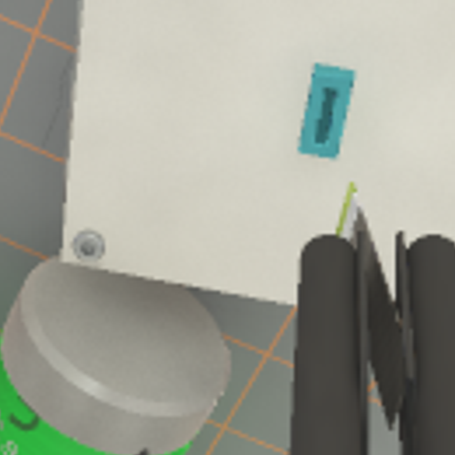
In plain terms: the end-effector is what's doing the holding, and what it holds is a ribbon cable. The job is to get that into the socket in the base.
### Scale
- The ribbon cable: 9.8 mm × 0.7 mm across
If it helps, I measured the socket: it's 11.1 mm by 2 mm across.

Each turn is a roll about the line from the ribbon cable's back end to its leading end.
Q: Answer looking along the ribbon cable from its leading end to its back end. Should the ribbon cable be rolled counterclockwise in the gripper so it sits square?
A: no
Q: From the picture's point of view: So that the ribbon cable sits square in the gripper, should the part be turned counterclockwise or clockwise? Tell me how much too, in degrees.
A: counterclockwise, 15°
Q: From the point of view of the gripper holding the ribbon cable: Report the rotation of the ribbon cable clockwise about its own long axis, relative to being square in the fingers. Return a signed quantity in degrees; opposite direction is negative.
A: 15
